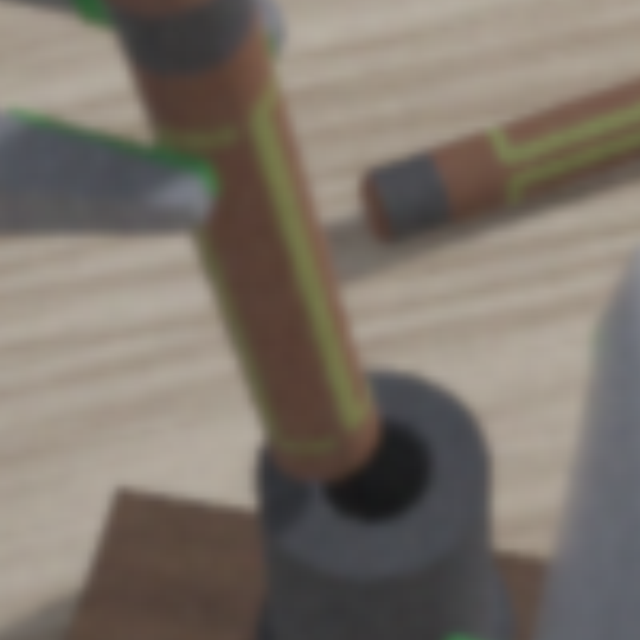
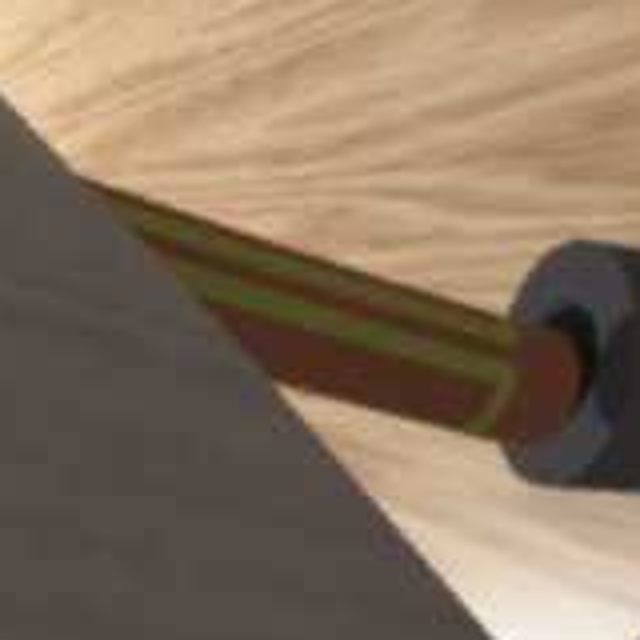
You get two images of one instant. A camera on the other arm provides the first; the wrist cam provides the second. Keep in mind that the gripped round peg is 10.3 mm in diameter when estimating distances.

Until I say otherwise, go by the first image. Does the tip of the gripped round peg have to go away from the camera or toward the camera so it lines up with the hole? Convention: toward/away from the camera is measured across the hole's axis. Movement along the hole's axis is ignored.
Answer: toward
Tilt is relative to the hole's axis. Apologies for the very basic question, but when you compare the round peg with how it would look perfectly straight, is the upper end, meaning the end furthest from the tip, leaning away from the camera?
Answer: No
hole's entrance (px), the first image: [372, 470]
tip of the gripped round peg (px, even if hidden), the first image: [324, 435]
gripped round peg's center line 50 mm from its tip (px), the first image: [235, 165]
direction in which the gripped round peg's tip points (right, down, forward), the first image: [0.06, 0.59, 0.81]
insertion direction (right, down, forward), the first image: [-0.01, 0.69, 0.72]
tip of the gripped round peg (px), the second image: [548, 393]
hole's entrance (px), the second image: [559, 362]
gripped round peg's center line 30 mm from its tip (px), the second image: [255, 307]
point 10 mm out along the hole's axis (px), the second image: [465, 349]
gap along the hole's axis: 3.2 mm
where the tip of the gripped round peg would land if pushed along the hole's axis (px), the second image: [578, 396]
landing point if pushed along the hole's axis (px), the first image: [325, 453]
